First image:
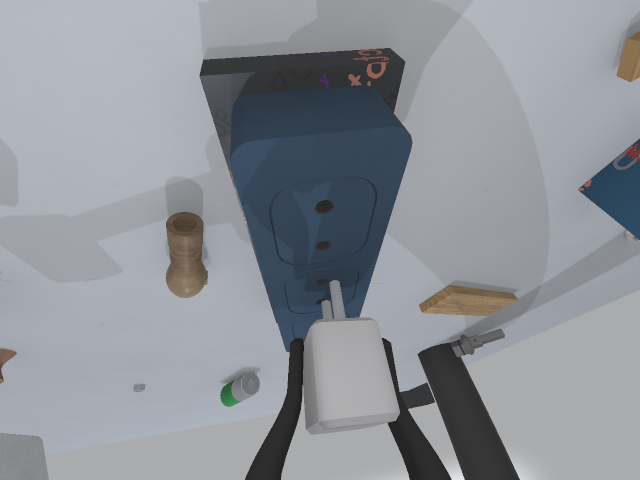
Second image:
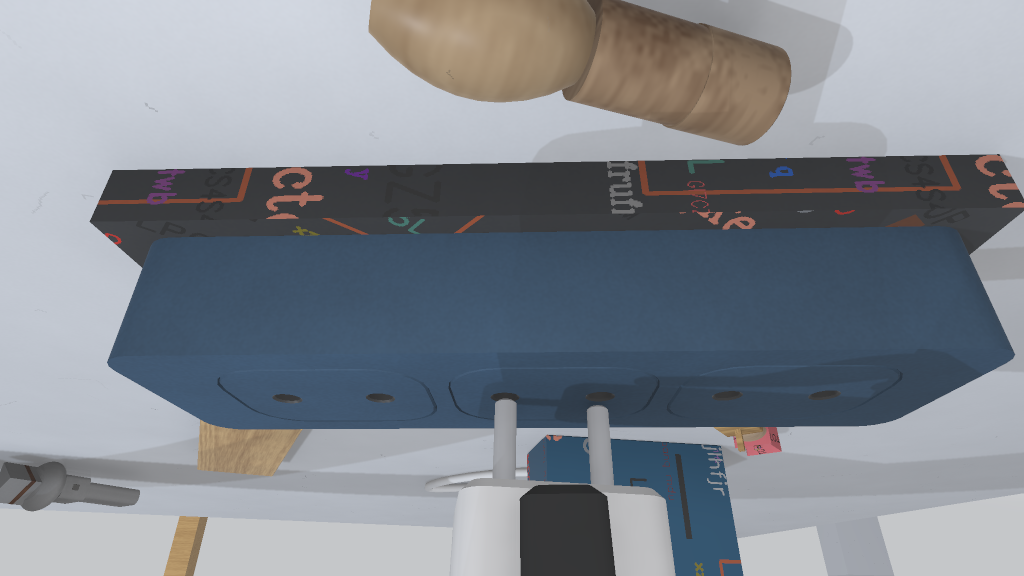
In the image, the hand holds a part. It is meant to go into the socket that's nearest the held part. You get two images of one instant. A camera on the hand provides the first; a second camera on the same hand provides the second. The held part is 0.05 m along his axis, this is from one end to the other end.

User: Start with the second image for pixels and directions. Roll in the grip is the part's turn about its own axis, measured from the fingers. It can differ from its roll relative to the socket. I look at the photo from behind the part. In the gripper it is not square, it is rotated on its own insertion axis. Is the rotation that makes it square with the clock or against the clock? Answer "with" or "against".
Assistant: against

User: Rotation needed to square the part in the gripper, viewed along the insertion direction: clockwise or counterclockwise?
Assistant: Counterclockwise

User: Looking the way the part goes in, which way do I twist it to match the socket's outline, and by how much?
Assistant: Counterclockwise, 9°

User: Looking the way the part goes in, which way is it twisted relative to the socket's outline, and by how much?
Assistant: Clockwise, 9°

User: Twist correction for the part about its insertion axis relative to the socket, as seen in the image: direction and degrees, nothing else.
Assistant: counterclockwise 9°

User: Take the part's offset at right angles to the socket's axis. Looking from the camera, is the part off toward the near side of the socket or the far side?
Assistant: Far side

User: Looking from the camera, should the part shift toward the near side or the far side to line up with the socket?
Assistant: Near side

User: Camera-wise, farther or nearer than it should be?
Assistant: Farther

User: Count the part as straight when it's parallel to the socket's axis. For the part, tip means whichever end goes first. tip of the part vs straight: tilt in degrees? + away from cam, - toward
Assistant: +5°

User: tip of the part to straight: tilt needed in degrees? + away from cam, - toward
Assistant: -5°

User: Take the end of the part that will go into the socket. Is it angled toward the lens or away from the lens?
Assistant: Away from the lens
